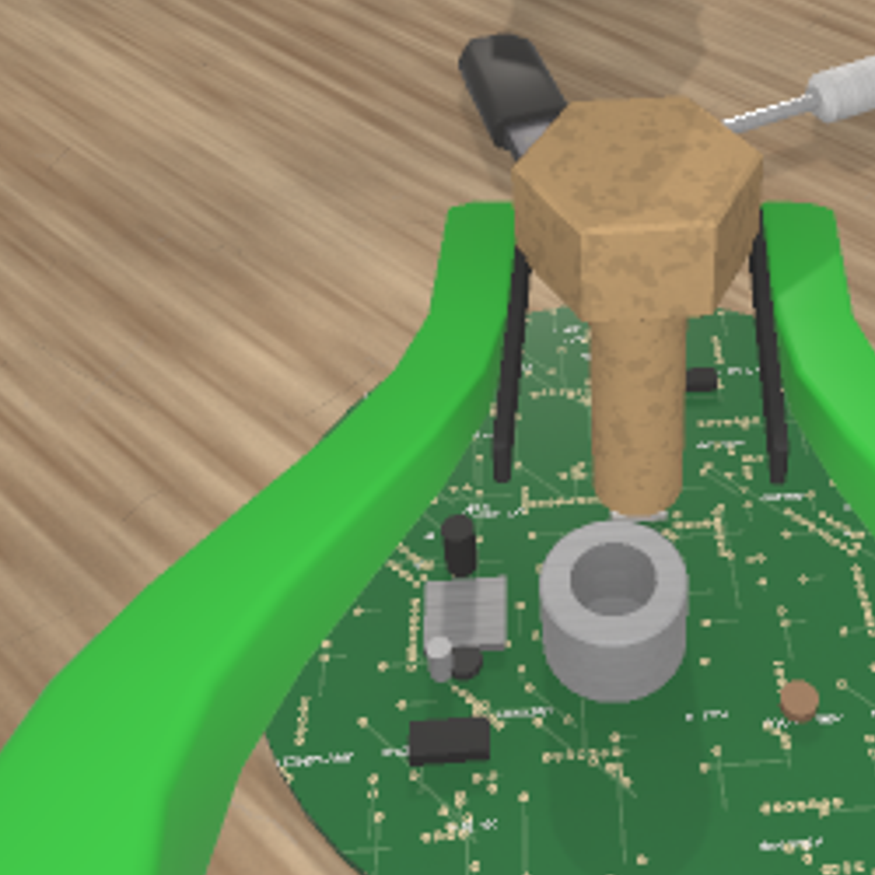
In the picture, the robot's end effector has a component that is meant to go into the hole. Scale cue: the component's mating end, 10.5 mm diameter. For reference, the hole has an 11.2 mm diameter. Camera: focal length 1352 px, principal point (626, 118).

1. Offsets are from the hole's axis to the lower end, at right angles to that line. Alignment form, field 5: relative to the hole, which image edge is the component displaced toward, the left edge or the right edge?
Right edge
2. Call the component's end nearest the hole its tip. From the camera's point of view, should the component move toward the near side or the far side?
Toward the far side.
